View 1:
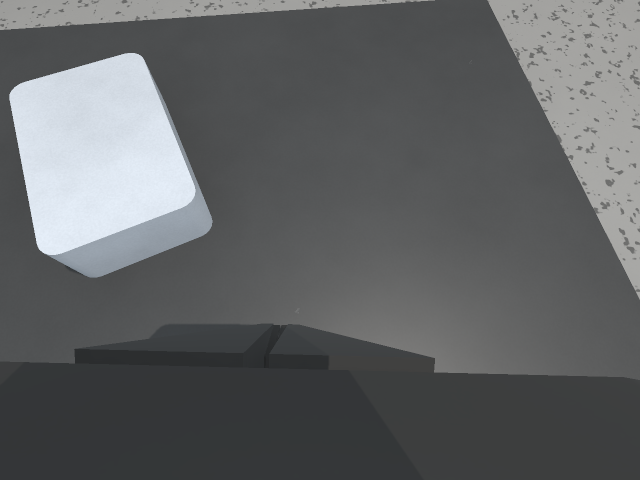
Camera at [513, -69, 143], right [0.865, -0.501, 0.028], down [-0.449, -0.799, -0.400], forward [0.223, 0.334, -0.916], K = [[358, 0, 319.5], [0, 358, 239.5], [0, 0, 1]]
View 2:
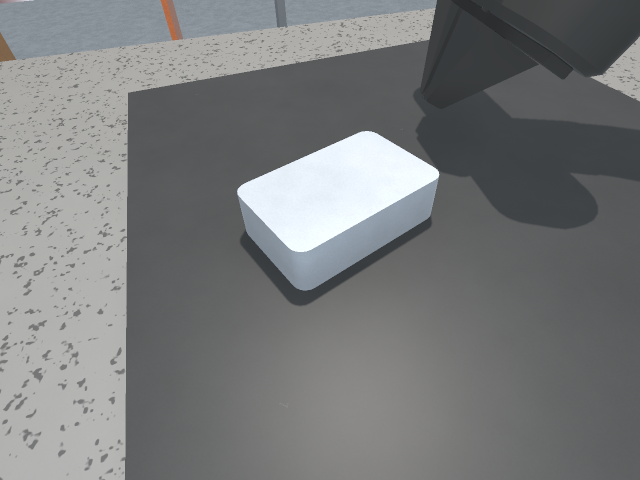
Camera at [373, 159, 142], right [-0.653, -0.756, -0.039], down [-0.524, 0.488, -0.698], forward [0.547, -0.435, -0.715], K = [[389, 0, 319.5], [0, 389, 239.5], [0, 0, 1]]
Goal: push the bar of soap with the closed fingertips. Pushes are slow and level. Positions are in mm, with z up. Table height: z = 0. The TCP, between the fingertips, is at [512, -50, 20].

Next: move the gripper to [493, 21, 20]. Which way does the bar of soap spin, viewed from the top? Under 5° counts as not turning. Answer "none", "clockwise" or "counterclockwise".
none
